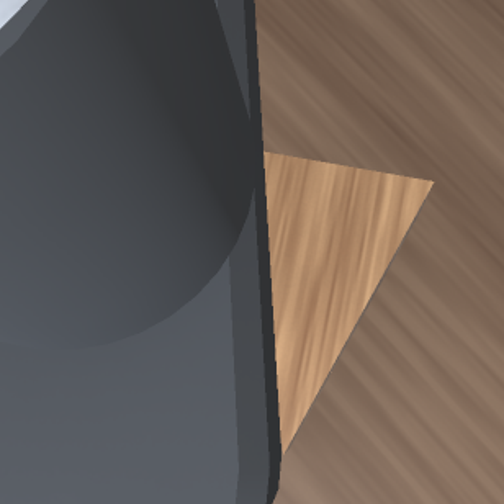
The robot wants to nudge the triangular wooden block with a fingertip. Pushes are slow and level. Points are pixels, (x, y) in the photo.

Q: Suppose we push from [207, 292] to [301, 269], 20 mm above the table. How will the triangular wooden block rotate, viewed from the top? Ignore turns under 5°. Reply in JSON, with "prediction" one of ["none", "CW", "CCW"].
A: {"prediction": "none"}
